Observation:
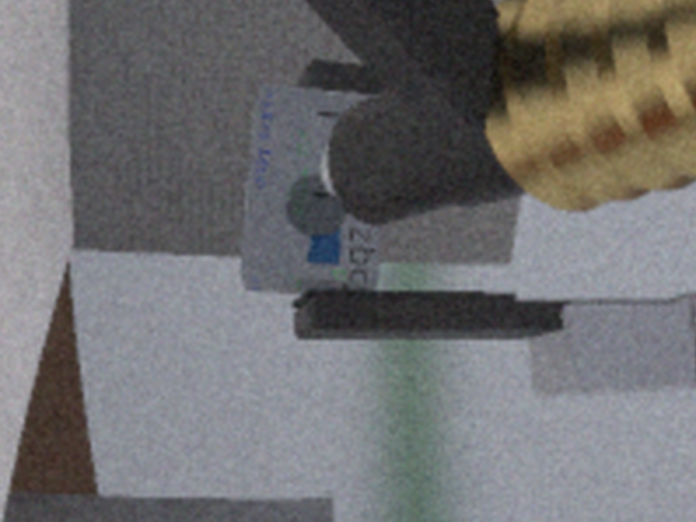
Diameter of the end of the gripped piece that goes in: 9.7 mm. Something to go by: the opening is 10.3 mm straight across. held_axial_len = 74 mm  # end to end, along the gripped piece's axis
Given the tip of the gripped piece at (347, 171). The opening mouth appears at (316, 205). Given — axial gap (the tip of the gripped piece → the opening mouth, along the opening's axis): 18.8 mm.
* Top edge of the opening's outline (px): (321, 174)
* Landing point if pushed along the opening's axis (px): (341, 205)

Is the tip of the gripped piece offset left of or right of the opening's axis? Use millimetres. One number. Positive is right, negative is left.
+4.0

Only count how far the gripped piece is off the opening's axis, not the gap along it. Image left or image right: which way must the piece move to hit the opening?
Image left

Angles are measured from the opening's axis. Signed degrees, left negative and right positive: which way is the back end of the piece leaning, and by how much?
+29.7°

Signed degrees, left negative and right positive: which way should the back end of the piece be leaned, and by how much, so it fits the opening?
-29.7°
